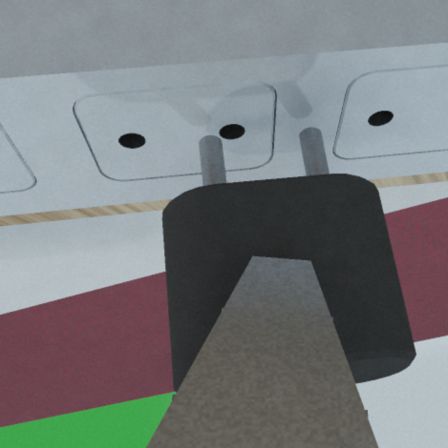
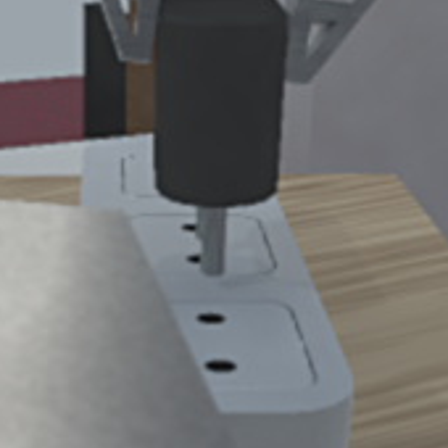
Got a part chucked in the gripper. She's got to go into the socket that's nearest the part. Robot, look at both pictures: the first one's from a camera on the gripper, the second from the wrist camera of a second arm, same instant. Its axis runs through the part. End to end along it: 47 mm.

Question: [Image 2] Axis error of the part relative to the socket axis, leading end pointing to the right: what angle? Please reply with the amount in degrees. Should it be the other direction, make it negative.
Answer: 0

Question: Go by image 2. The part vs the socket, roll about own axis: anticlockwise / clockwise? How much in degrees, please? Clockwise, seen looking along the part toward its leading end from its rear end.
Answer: 1° clockwise

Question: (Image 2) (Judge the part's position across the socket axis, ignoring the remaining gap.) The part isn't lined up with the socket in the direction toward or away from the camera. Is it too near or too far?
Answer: Too near

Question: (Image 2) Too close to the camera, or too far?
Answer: Too close.

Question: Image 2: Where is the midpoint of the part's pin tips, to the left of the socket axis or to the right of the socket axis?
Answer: right

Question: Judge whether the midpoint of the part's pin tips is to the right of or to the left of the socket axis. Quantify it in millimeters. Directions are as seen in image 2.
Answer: 2.7 mm right
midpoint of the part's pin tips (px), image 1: (260, 136)
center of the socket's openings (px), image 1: (182, 136)
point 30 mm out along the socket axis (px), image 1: (195, 282)
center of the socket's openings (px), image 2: (195, 242)
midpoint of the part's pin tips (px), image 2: (209, 255)
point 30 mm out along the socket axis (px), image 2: (201, 93)
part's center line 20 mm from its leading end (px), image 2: (213, 151)
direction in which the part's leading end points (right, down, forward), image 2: [0.02, 0.92, 0.40]
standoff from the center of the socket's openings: 2.6 mm
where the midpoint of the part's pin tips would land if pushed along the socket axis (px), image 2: (208, 268)
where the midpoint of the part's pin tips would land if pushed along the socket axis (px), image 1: (258, 124)
